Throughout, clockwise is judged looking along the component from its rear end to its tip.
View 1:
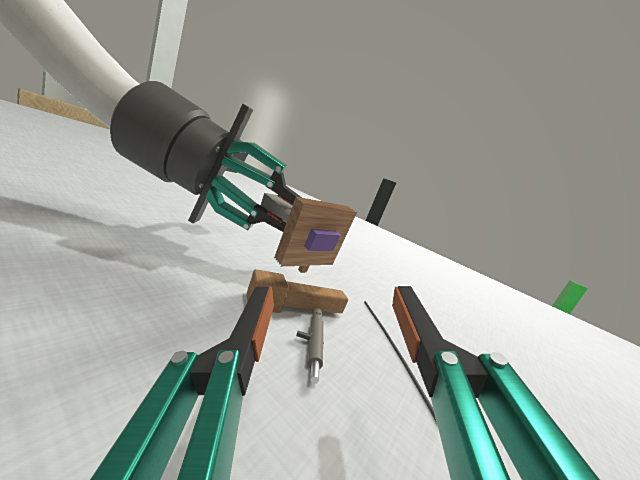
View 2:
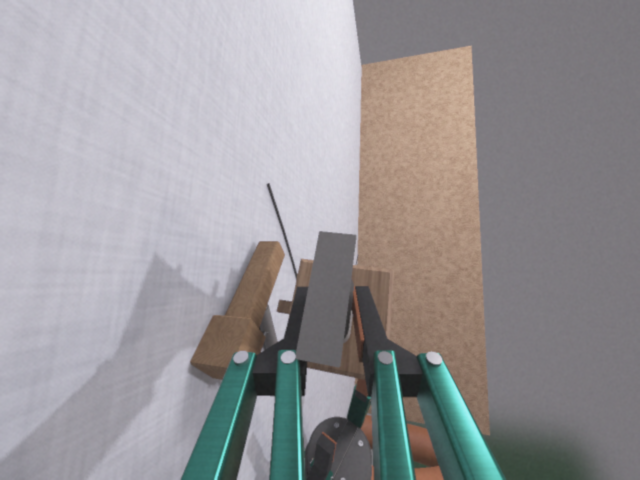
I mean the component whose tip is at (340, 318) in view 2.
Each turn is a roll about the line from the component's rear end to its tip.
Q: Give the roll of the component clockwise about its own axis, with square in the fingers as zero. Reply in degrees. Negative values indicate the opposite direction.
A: 9.5
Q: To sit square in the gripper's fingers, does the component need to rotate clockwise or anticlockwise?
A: anticlockwise
